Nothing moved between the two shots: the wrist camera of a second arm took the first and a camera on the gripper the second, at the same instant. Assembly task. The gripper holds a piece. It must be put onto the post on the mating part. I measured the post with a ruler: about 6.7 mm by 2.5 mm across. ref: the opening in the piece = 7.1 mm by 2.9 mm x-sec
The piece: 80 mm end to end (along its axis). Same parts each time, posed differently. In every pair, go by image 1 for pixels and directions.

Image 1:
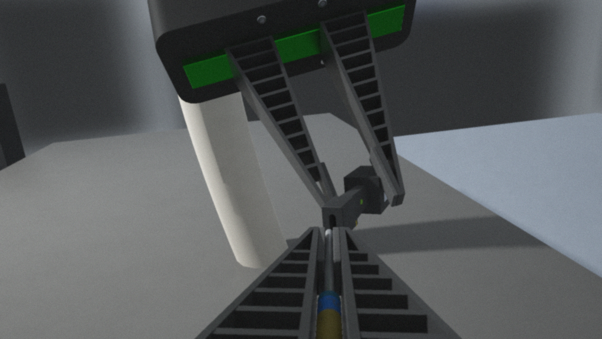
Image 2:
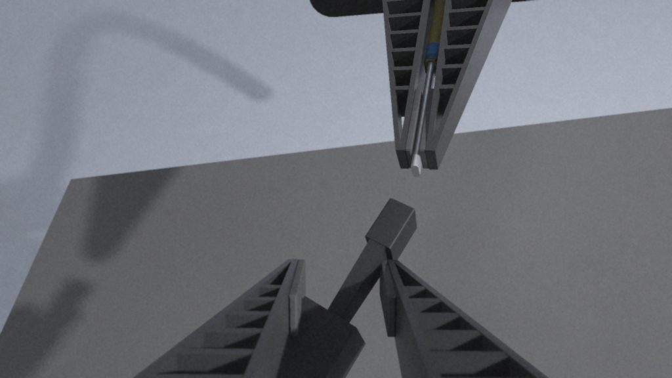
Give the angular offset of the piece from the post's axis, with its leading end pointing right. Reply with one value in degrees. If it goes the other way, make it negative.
-21
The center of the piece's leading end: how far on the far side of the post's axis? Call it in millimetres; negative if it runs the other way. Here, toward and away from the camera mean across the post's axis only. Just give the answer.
-0.2
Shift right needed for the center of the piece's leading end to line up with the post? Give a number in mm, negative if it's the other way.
-1.4
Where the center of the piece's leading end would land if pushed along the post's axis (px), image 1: (333, 237)
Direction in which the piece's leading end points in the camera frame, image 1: [-0.42, 0.21, -0.88]
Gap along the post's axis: 16.1 mm

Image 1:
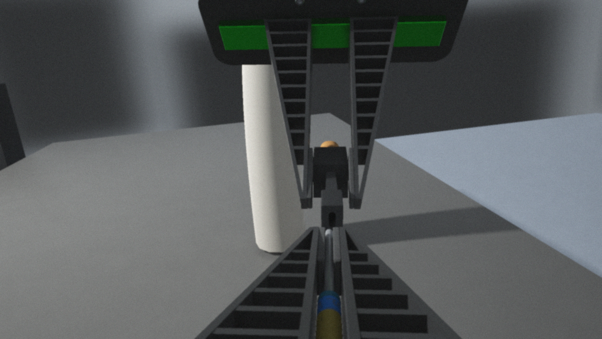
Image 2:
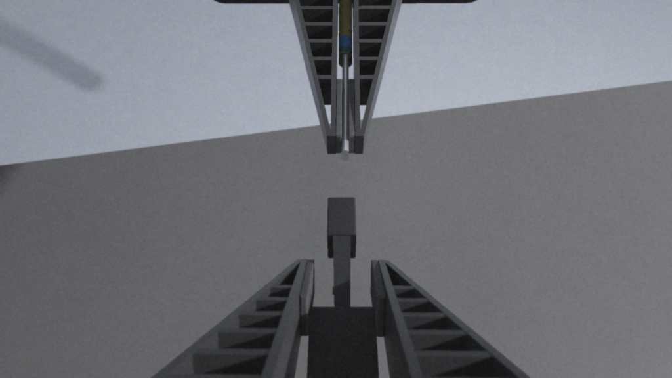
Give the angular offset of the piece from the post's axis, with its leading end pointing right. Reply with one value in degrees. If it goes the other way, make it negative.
1
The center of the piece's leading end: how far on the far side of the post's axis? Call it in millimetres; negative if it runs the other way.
0.3
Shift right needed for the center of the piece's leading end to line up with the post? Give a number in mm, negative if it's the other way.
-1.2
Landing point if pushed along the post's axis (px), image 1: (332, 239)
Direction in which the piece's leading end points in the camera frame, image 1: [-0.05, 0.36, -0.93]
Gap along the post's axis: 21.4 mm

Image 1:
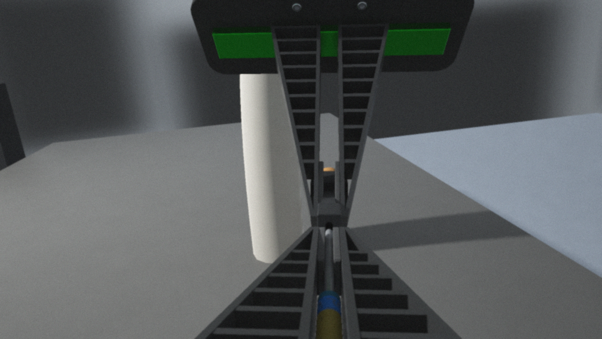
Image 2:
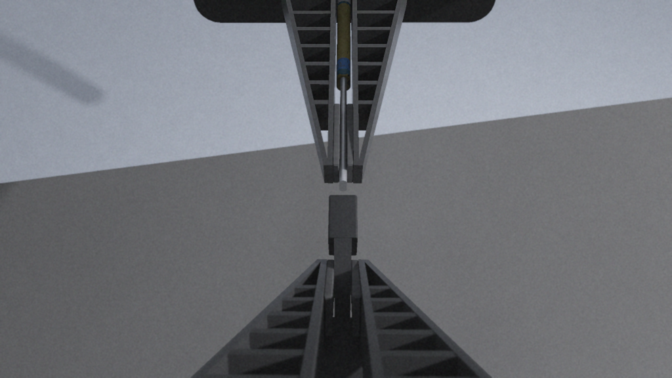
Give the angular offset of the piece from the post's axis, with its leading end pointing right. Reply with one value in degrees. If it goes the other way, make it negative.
0
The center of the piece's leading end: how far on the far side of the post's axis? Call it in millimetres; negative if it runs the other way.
0.0
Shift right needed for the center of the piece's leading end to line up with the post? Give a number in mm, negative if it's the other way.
0.0
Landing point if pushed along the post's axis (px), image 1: (329, 238)
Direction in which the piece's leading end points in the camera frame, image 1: [-0.07, 0.20, -0.98]
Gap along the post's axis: 7.3 mm

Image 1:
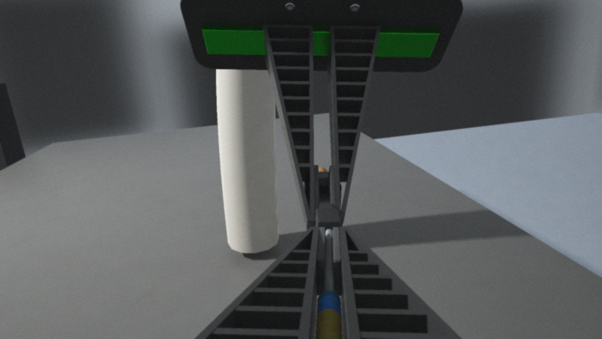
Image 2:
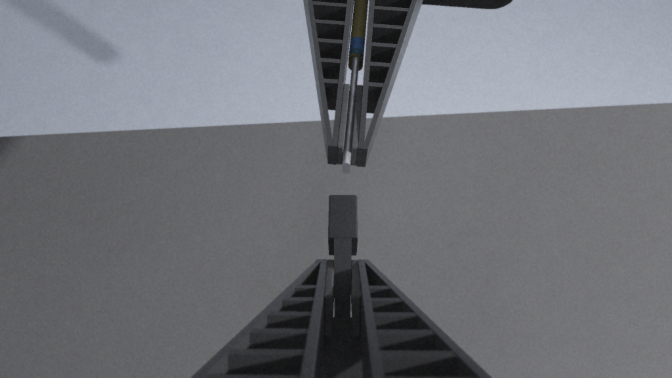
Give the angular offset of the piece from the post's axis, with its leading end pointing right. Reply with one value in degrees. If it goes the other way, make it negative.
4
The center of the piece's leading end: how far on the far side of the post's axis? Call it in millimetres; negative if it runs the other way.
4.2
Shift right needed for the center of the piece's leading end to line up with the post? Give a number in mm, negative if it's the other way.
0.1
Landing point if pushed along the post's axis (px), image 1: (328, 249)
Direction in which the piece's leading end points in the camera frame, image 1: [0.01, 0.25, -0.97]
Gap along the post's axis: 11.5 mm

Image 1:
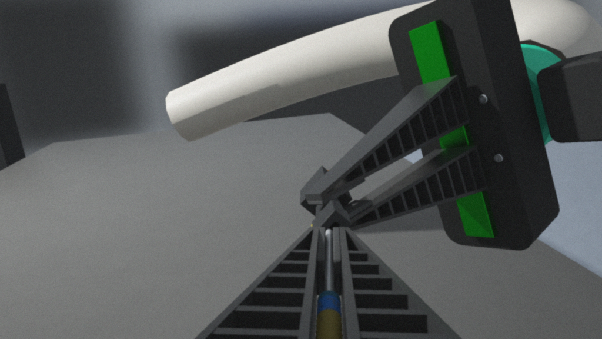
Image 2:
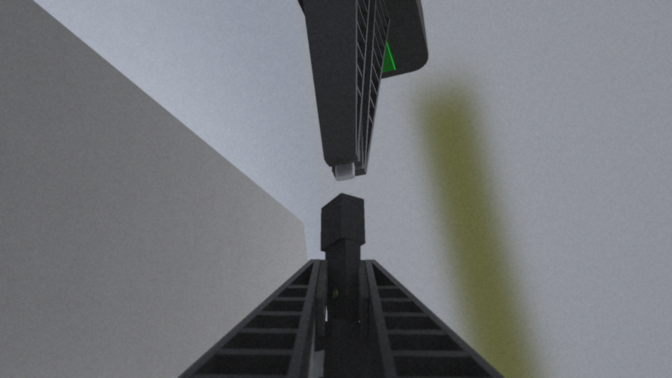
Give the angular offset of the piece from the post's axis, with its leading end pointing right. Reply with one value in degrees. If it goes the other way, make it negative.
4
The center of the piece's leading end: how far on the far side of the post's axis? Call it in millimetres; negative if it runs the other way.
0.5
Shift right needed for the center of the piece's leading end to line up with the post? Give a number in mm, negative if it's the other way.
-1.2
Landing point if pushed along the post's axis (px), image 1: (332, 239)
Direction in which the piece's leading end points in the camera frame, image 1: [0.00, 0.19, -0.98]
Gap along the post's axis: 10.5 mm

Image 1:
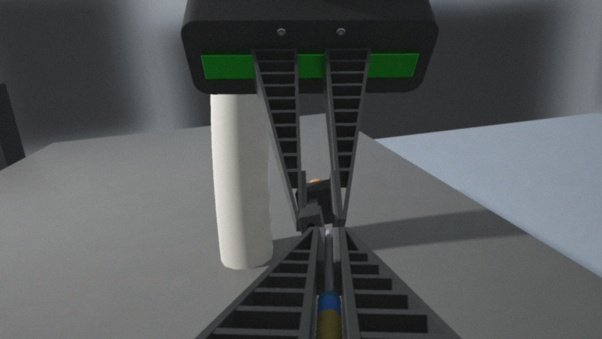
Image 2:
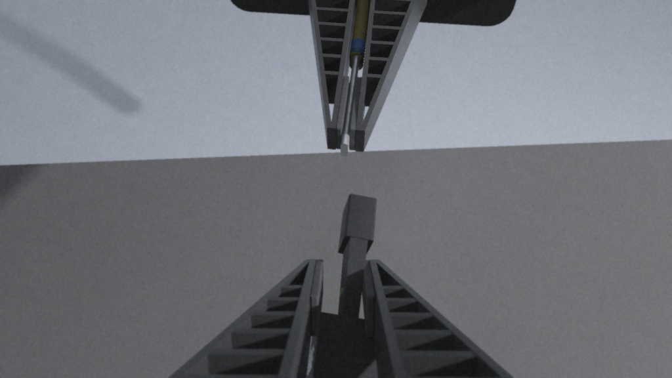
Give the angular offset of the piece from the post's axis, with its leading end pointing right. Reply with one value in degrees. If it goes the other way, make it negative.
0
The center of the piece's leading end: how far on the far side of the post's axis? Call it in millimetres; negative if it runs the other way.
4.9
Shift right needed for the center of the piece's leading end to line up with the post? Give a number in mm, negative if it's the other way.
6.6
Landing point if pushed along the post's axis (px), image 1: (309, 249)
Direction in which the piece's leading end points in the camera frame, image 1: [-0.07, 0.14, -0.99]
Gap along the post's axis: 19.3 mm
